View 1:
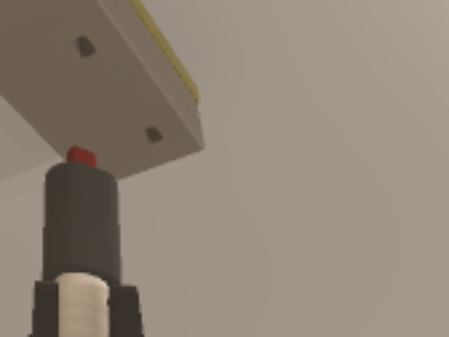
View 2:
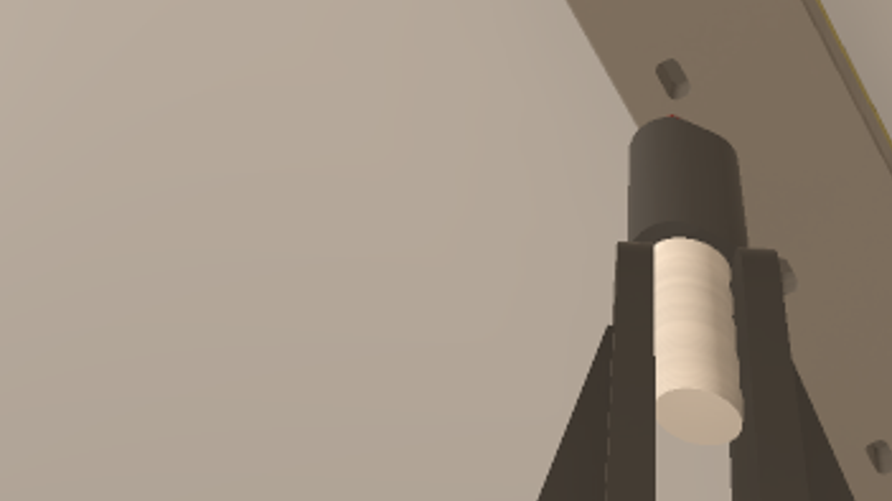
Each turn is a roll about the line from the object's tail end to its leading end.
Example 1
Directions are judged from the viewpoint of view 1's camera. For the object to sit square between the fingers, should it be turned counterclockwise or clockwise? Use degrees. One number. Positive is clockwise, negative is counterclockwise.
-24
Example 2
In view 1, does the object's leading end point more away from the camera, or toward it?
away
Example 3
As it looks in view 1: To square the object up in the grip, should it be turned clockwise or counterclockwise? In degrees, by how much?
24 degrees counterclockwise
